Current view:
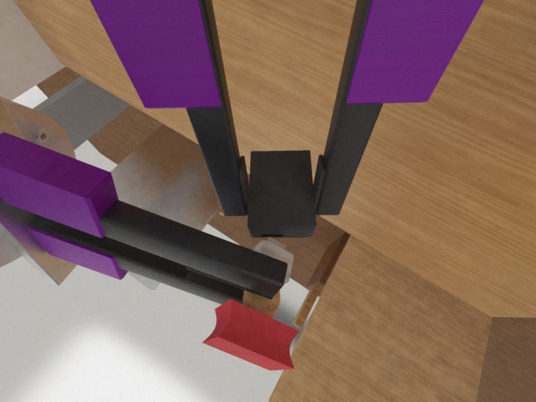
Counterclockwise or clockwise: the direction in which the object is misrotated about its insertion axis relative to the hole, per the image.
clockwise
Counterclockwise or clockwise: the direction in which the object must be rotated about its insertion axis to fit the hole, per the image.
counterclockwise
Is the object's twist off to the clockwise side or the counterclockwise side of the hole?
clockwise
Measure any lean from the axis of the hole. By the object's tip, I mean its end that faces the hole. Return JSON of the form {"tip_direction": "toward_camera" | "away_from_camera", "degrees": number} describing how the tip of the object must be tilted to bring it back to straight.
{"tip_direction": "toward_camera", "degrees": 19}
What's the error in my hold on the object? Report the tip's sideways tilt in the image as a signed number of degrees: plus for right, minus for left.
13°
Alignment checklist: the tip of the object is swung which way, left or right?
right
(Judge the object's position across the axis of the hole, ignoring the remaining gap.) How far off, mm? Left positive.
-2.0 mm
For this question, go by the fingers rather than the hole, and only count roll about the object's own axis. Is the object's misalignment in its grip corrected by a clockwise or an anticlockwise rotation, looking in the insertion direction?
Anticlockwise
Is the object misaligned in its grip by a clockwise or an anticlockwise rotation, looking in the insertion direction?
Clockwise
